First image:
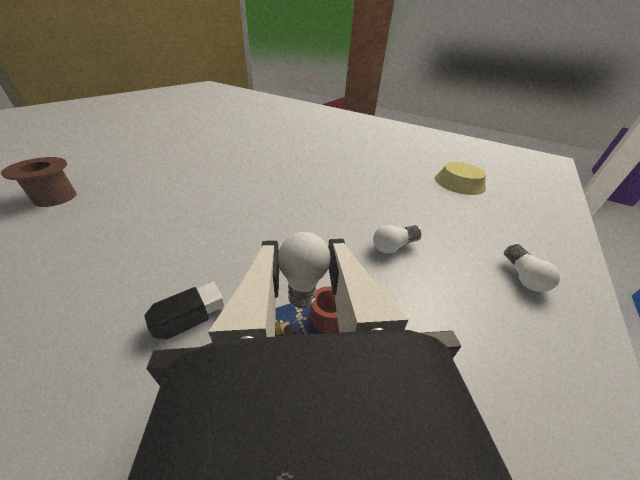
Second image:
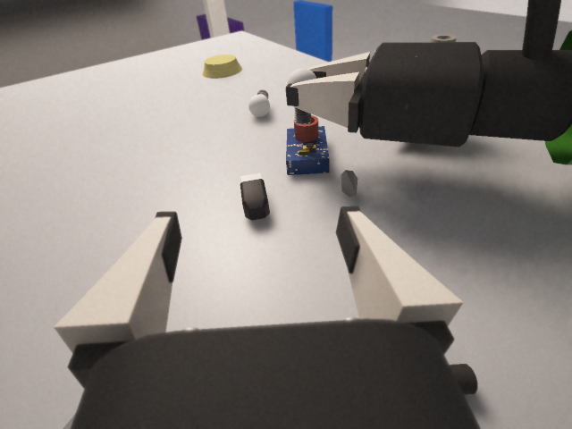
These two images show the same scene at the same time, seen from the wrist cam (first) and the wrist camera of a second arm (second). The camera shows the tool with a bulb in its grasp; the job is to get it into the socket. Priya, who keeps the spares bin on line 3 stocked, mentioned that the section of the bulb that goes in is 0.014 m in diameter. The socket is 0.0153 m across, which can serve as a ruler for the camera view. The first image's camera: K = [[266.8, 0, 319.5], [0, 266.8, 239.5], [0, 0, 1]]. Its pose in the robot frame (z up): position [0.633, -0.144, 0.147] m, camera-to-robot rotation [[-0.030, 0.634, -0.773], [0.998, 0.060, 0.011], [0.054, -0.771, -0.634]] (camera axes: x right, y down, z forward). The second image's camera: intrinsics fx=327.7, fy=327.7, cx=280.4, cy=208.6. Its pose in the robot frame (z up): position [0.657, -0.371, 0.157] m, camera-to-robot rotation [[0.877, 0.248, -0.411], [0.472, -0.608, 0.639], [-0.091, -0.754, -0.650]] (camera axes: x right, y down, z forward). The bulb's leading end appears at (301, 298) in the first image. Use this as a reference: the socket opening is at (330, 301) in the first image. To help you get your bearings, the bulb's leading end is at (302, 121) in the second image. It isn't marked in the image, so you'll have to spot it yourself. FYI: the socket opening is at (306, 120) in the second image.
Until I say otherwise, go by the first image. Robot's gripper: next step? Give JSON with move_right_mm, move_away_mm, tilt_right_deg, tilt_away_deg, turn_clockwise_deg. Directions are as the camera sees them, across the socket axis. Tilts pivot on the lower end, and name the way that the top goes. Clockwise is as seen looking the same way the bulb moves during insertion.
{"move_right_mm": 15.4, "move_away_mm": 5.1, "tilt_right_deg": -2, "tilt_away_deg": 1, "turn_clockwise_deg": 0}
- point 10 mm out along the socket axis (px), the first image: (331, 289)
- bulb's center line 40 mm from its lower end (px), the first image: (305, 239)
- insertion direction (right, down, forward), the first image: [-0.05, 0.77, 0.63]
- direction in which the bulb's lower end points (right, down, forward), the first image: [-0.09, 0.76, 0.65]
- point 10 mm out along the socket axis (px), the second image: (305, 109)
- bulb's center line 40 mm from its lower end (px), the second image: (302, 69)
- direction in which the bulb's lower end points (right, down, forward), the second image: [0.06, 0.77, 0.64]
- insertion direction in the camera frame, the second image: [0.09, 0.75, 0.65]
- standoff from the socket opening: 7 mm
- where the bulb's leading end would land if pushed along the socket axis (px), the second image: (303, 129)
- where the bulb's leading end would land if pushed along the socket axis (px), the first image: (301, 306)
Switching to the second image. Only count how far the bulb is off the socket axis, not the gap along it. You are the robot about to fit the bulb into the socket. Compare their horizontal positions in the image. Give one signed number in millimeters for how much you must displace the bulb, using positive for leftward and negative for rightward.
-3 mm
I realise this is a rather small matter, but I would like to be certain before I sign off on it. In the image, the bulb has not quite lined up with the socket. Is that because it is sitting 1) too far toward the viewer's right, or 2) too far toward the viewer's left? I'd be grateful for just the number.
2
